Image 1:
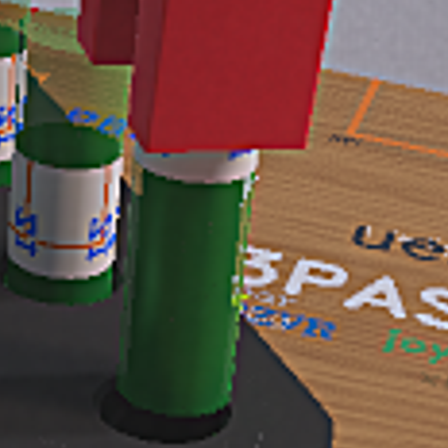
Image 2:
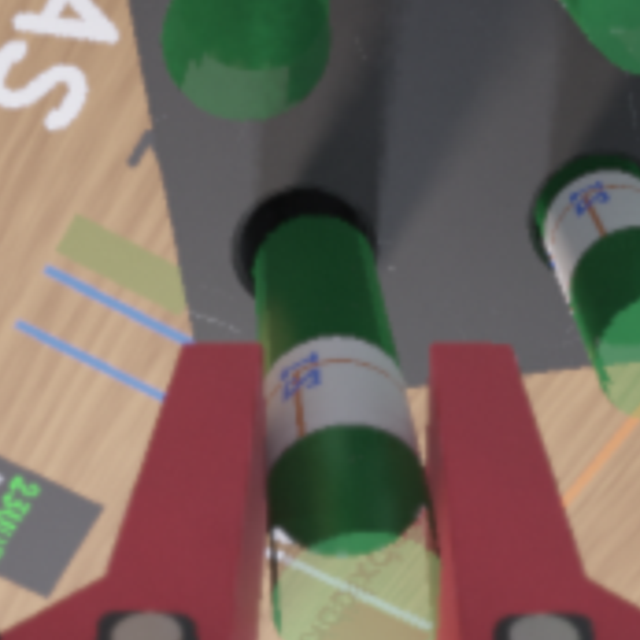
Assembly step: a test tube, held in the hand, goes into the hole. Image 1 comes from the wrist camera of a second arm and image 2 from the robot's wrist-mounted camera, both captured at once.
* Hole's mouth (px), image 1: (162, 406)
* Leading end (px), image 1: (173, 394)
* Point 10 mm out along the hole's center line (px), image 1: (169, 341)
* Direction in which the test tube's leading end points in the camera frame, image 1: [-0.09, 0.79, 0.61]
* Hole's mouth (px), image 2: (304, 252)
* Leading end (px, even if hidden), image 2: (314, 268)
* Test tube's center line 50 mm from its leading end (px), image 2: (346, 489)
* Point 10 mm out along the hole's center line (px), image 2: (304, 286)
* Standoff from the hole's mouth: 0.9 mm
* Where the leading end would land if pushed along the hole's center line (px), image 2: (314, 265)
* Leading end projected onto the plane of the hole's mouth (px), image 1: (172, 400)
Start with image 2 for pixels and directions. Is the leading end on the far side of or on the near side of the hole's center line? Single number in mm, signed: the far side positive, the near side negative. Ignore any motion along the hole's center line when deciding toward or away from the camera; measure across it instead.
1.9
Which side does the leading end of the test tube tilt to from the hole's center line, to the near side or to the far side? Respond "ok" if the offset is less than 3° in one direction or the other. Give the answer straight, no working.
ok
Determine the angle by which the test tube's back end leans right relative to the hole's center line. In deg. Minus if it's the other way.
3
